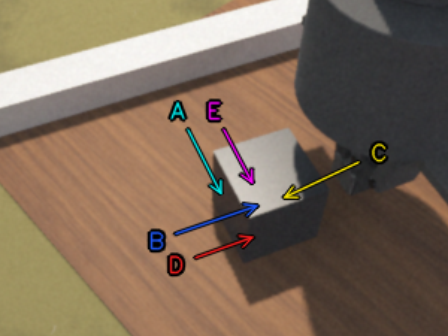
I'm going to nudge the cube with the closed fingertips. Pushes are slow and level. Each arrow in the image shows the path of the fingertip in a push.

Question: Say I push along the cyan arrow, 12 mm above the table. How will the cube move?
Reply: It slides, and turns counterclockwise by about 40° (seen from above).
